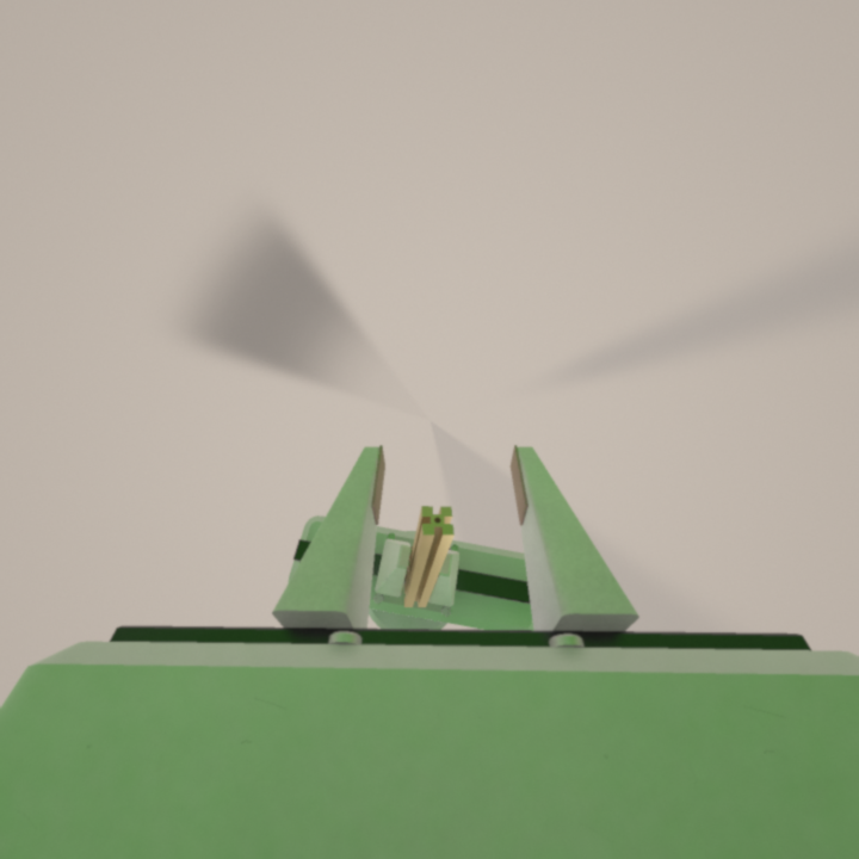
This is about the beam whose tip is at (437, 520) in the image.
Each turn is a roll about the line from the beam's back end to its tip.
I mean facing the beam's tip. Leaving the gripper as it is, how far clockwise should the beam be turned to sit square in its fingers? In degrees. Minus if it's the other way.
11
